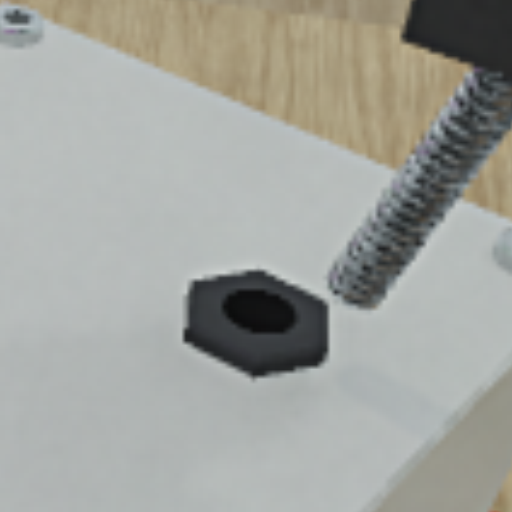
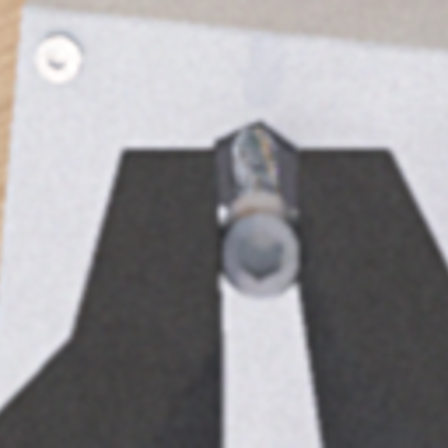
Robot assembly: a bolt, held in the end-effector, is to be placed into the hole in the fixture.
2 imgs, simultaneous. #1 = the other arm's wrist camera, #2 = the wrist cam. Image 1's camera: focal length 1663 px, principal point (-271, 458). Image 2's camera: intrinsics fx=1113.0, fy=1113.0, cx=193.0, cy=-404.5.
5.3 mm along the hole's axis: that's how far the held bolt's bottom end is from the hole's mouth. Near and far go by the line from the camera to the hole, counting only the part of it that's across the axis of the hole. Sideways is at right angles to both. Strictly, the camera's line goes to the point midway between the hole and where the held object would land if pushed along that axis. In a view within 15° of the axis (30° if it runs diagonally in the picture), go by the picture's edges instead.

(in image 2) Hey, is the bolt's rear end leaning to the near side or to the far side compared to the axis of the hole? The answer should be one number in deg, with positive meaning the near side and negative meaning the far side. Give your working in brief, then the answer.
If it were straight, the bolt would be seen about 27° from end-on
It's seen about 13° from end-on
Its rear end leans 27 - 13 = 14° to the near side, so its tip points to the far side
So: 14
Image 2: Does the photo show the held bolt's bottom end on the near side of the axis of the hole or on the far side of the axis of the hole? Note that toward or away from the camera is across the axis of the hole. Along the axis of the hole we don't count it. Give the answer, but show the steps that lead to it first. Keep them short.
Image 2: tip at (254, 147), hole at (255, 178)
Image 1: tip at (351, 291), hole at (259, 311)
Let g be the gap along the axis, d the offset away from image 2's camera, and s the offset to the right in image 2
s ≈ -0.1 mm
In image 2 it looks -3.4 mm out along the axis: 0.47 g + 0.88 d = -3.4
In image 1 it looks 3.4 mm out along the axis: 0.81 g + 0.14 d - 0.57 s = 3.4
Solving: g = 5.3 mm, d = -6.7 mm
So: near side
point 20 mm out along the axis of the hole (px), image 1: (321, 108)
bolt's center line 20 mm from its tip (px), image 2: (257, 194)
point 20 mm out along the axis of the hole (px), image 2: (258, 273)
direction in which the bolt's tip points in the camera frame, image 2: [0.04, 0.23, 0.97]
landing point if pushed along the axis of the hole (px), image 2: (254, 126)
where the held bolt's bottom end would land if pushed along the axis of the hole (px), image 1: (334, 341)
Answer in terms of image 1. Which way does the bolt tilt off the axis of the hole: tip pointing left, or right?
left
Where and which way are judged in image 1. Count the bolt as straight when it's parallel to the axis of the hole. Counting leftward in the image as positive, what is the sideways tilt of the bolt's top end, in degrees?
-13°
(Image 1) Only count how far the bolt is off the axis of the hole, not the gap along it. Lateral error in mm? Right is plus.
6.5 mm
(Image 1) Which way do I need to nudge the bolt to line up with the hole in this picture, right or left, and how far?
Left, 6.5 mm
